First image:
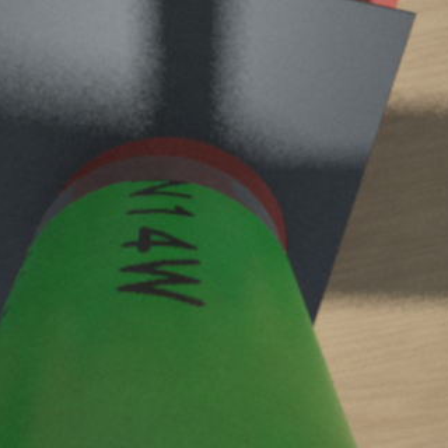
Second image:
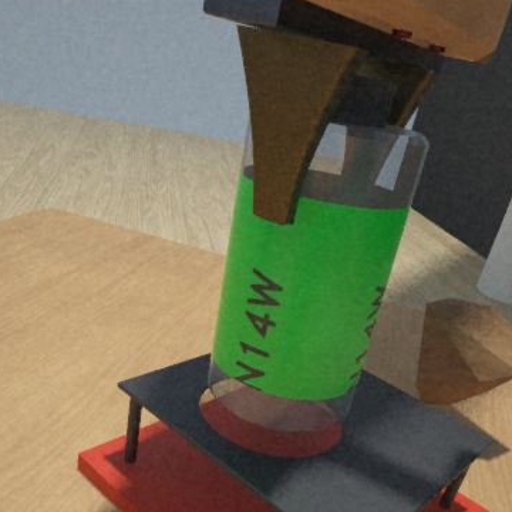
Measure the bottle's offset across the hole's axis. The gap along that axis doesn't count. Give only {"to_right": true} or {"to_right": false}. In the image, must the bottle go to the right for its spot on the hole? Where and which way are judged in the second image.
{"to_right": false}
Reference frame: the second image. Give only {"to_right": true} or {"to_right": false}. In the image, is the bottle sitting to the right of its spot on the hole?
{"to_right": true}
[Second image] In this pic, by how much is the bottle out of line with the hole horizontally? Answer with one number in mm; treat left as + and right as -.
-1 mm
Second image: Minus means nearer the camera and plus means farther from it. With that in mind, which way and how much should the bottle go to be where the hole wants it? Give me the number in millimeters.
-2 mm
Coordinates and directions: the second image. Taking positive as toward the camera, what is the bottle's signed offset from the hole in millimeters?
-2 mm
